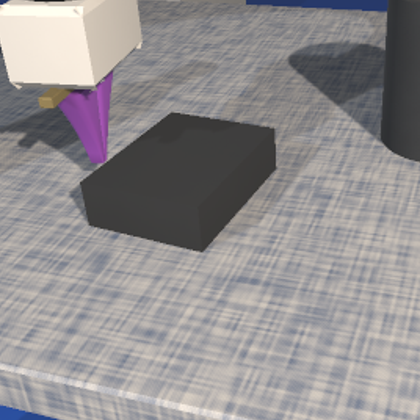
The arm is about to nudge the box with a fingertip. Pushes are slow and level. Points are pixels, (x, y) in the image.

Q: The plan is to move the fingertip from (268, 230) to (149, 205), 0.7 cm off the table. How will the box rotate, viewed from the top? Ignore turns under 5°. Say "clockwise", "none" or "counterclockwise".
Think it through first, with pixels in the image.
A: In the image, it goes mostly left.
The center of mass is at (185, 175). Projected to the push's height, it's at (186, 186).
The push's line passes below the center of mass.
Pushing left, below the center of mass, turns it clockwise.
Answer: clockwise
